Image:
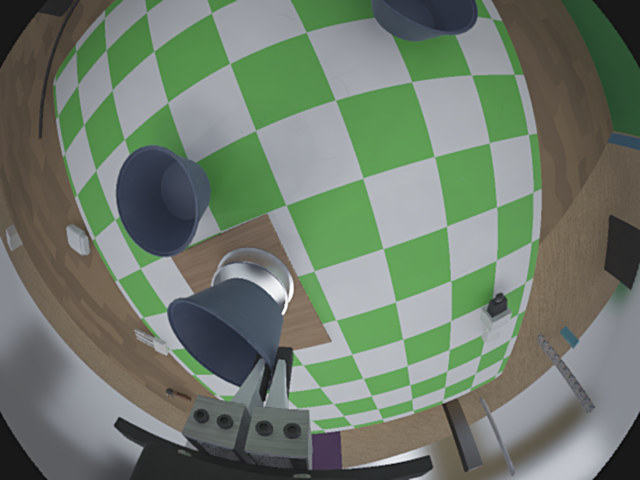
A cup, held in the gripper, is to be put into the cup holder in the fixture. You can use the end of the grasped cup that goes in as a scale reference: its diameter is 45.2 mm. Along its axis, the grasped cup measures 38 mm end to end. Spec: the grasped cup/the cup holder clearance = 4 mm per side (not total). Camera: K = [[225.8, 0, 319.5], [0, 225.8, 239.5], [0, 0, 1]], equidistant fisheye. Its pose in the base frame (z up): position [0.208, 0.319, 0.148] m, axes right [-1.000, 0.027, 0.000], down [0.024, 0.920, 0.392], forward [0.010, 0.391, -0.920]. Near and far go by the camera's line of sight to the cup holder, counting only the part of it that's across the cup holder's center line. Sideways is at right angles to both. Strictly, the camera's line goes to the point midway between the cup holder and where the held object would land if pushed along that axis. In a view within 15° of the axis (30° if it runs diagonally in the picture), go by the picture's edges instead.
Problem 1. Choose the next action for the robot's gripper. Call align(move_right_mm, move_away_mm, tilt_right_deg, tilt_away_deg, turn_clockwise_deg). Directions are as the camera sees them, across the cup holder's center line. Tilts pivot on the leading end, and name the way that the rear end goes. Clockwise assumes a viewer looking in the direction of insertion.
align(-4.0, 6.4, 13, -8, 0)

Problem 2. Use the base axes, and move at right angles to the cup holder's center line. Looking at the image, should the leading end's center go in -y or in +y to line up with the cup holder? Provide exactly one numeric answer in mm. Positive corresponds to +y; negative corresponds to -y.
3.7

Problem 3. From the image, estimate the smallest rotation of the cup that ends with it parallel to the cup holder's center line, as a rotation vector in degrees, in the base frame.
[1, -16, 0]

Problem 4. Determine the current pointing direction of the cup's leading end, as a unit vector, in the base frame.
[-0.27, -0.02, -0.96]
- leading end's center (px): (249, 308)
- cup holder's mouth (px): (247, 297)
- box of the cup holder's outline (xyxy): [212, 263, 285, 324]
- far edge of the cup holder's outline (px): (238, 320)
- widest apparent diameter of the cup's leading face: 73 px
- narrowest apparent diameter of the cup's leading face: 43 px
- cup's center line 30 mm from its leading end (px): (223, 342)
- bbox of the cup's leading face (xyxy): [220, 277, 283, 334]
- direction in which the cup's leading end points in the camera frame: [0.27, -0.40, 0.88]
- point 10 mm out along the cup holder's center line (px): (244, 306)
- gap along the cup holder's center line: 16.5 mm
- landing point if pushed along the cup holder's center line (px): (256, 292)
